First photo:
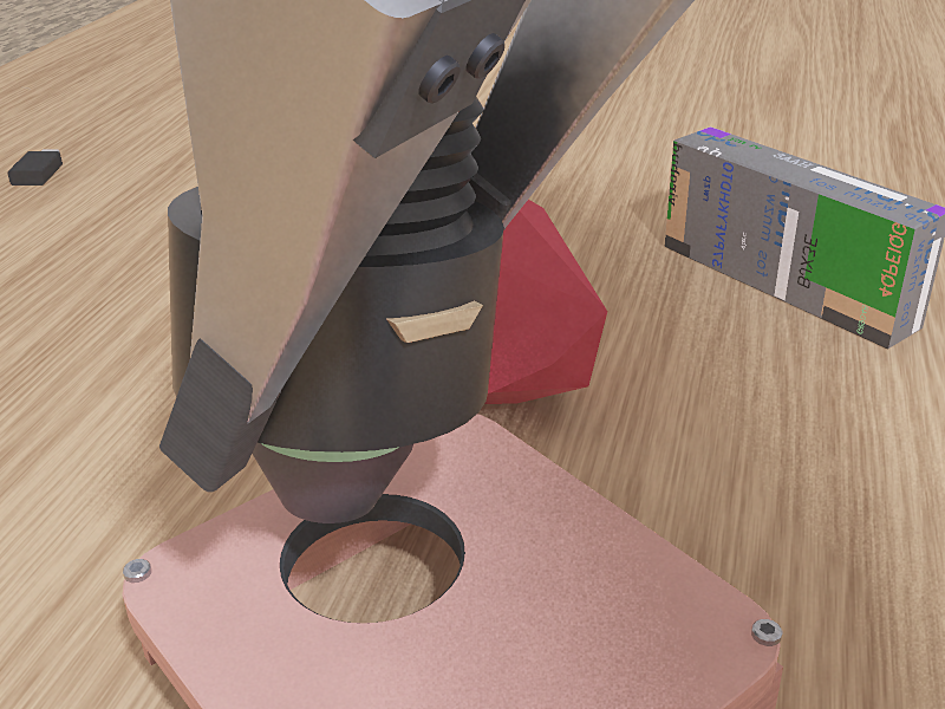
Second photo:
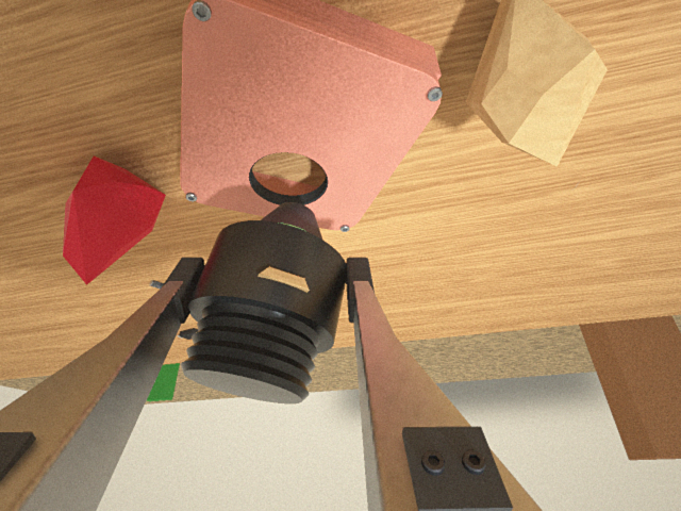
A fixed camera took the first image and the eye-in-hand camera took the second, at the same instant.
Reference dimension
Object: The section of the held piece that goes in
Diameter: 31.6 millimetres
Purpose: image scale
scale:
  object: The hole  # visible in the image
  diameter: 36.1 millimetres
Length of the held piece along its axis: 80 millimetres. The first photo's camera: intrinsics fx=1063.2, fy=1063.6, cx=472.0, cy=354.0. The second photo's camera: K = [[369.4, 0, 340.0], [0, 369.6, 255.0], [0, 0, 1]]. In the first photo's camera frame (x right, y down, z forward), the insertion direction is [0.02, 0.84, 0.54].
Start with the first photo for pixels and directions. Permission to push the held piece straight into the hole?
Not yet. Tilt the held piece's back end 8° to the left and 9° nearer to the camera, pivoting on its tip. Shift the held piece 7.4 mm to the right. Then push it straight in.
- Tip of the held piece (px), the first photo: (328, 498)
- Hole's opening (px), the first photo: (372, 553)
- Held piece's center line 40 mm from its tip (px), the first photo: (335, 307)
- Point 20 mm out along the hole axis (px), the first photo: (365, 476)
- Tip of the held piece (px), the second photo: (296, 214)
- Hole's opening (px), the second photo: (288, 181)
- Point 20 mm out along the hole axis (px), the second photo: (286, 215)
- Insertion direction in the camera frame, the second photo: [-0.02, -0.86, 0.51]
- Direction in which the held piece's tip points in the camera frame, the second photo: [0.18, -0.84, 0.51]
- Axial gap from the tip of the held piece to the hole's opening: 14.7 mm
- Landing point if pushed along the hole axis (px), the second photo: (297, 191)
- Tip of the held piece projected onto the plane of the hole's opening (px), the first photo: (335, 553)
